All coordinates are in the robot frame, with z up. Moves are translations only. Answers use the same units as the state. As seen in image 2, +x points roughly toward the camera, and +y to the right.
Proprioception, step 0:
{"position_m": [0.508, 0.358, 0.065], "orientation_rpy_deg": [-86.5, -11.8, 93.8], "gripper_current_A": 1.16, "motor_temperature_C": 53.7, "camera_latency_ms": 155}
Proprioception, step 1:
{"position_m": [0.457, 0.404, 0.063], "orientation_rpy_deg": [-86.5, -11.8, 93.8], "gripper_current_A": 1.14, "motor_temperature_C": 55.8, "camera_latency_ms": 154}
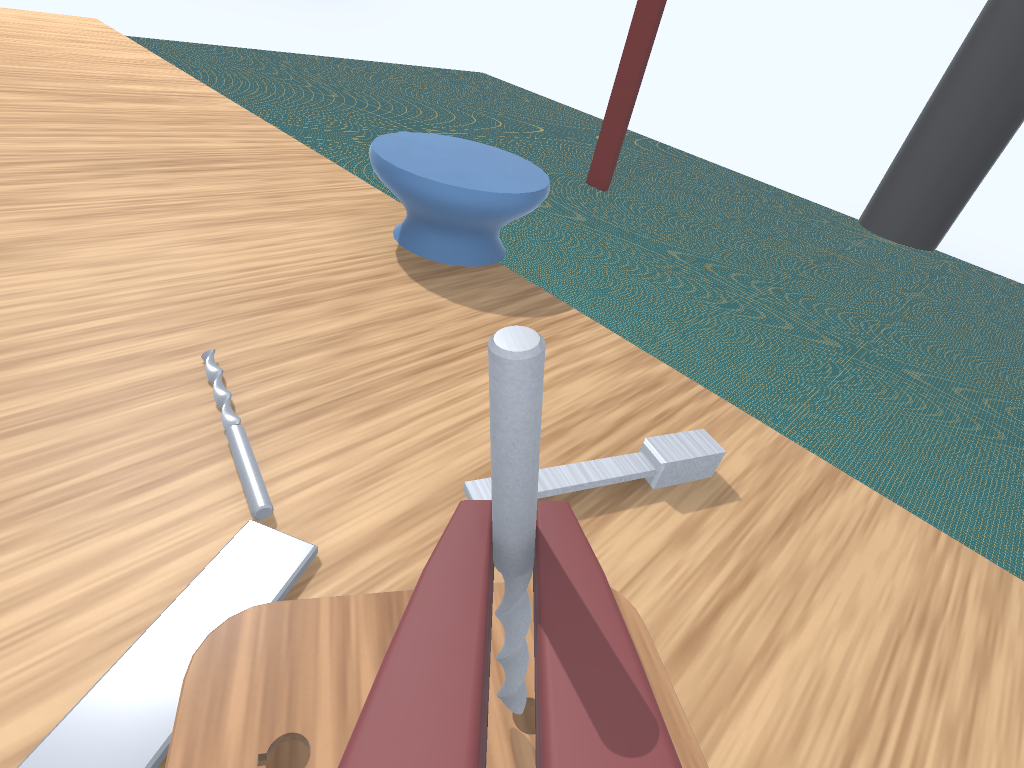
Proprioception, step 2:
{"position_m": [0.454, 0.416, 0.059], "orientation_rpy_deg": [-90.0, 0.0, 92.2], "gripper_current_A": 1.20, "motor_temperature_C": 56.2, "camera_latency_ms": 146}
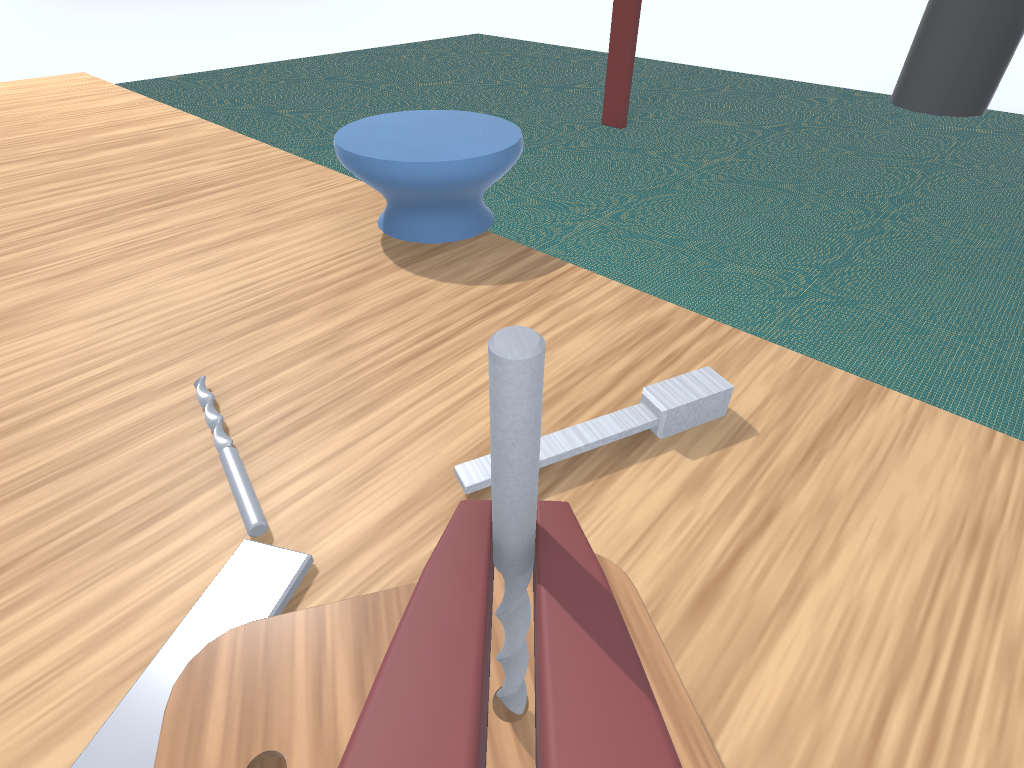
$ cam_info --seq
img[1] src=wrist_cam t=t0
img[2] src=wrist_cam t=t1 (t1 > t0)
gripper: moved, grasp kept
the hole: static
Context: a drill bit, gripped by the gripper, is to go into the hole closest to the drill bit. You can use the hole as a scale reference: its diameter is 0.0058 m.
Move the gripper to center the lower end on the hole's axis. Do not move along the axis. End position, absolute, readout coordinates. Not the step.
[0.454, 0.416, 0.059]
